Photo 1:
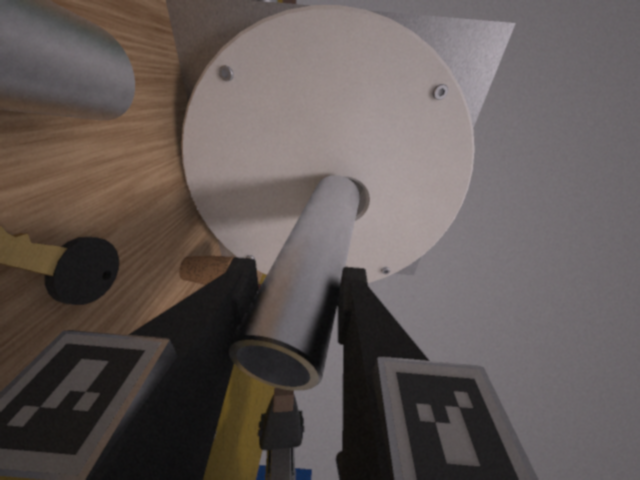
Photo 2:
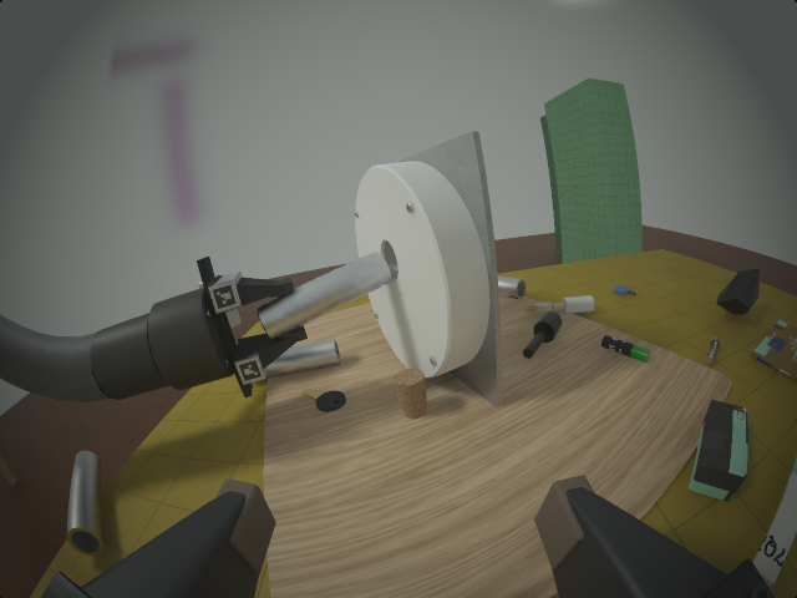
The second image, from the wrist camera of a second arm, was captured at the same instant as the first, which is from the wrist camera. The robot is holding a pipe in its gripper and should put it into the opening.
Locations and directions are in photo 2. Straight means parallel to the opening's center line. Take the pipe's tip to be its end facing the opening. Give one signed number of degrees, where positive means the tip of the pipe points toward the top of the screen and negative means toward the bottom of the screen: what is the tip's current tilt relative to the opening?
10

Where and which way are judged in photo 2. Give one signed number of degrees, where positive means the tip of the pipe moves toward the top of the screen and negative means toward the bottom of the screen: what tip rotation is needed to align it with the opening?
-10

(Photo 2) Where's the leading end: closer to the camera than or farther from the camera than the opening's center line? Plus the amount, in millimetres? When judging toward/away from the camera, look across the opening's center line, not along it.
farther, 5 mm

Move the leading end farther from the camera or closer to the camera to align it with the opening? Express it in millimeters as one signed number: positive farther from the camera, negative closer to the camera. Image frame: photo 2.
-5

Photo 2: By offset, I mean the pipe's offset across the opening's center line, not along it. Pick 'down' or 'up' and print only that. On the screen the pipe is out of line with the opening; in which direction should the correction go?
up

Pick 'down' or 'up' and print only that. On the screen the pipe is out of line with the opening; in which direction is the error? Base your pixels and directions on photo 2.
down
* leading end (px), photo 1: (336, 196)
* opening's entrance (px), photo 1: (343, 201)
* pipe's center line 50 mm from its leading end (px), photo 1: (314, 255)
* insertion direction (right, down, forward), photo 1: [0.05, -0.57, 0.82]
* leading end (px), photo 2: (382, 267)
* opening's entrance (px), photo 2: (389, 261)
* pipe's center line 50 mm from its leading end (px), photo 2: (319, 296)
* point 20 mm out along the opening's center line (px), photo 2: (362, 267)
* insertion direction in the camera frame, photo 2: [0.90, -0.27, 0.33]
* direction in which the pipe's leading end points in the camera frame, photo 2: [0.85, -0.43, 0.30]
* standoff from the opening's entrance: 4 mm
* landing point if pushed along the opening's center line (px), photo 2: (387, 265)
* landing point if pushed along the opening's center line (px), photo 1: (336, 193)

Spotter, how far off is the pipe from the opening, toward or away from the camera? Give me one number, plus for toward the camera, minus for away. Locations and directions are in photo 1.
+5 mm

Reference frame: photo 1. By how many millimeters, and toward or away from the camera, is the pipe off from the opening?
5 mm toward the camera.
